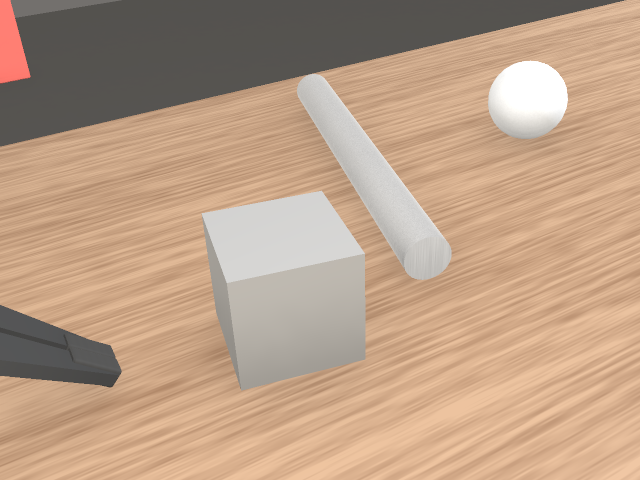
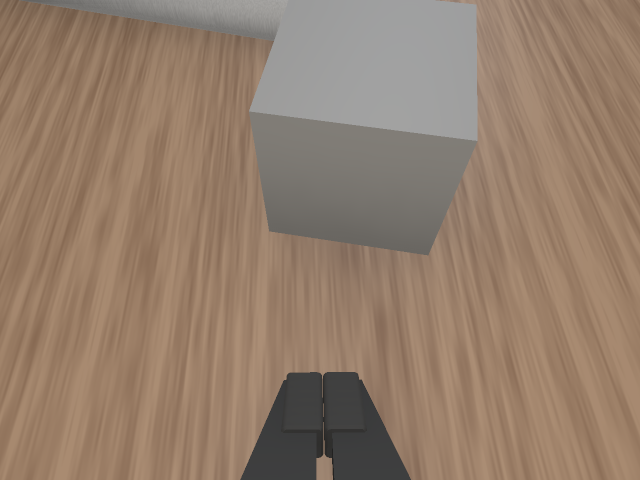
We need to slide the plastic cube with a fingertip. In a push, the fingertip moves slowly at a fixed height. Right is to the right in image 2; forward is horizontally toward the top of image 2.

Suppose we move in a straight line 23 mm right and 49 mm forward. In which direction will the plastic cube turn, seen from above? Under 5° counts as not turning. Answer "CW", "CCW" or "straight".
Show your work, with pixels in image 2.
The push goes from (322, 385) to (401, 211).
In image 2, it goes mostly up.
The center of mass is at (364, 127). Projected to the push's height, it's at (358, 171).
The push's line passes right of the center of mass.
Pushing up, right of the center of mass, turns it counterclockwise.
Answer: CCW
